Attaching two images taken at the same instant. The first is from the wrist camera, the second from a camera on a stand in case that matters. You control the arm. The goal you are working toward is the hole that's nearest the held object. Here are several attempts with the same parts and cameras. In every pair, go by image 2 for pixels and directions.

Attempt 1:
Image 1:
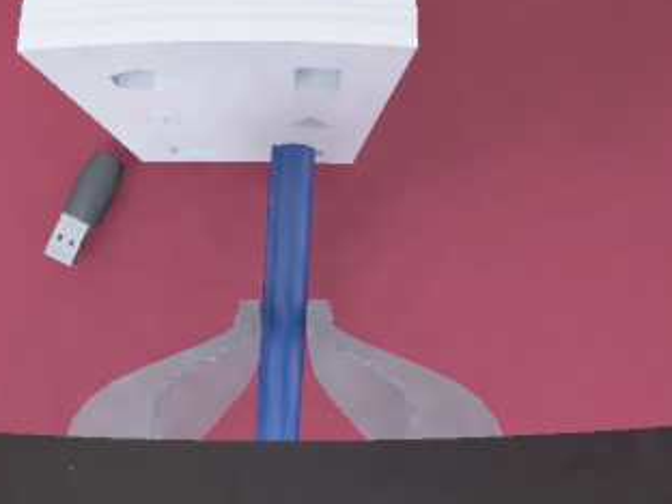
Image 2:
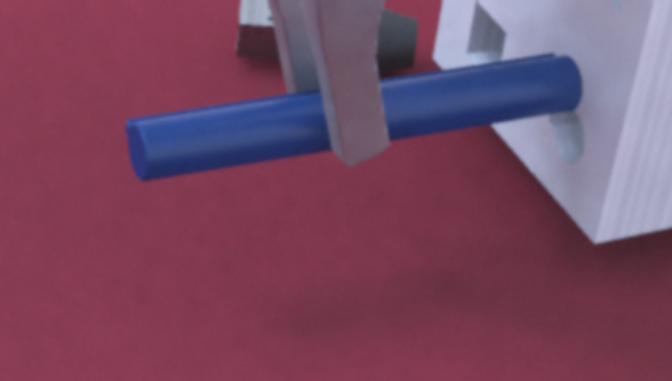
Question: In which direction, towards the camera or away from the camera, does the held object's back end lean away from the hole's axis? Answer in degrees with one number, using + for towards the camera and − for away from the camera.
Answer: -2
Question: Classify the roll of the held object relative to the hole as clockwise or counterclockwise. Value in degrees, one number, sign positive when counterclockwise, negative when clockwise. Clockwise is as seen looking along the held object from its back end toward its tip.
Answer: -11
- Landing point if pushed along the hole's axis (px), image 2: (571, 82)
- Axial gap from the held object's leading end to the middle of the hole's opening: 0 mm

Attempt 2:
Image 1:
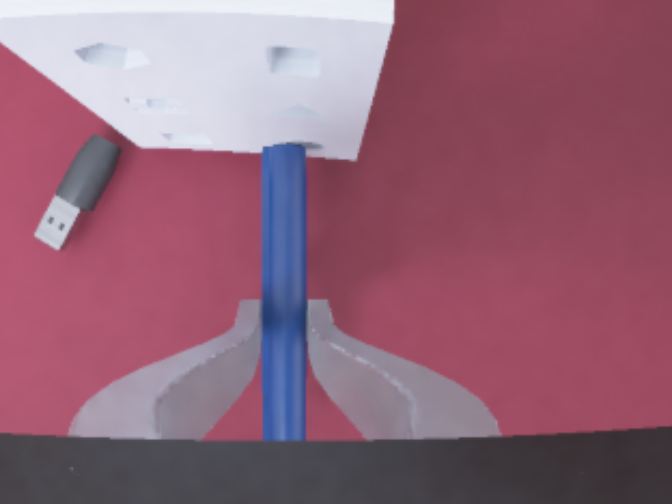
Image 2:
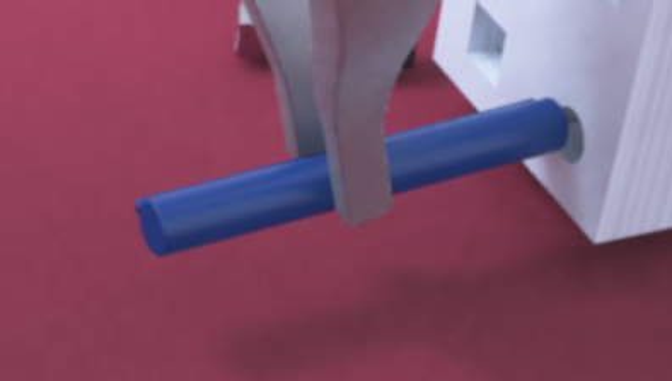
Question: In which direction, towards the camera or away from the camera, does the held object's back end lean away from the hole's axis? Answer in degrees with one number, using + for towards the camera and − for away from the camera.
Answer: 4
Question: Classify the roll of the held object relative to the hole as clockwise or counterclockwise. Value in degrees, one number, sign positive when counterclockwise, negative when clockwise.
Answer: -3
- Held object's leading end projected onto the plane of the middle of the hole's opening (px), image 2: (556, 123)
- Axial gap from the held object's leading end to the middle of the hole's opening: 0 mm
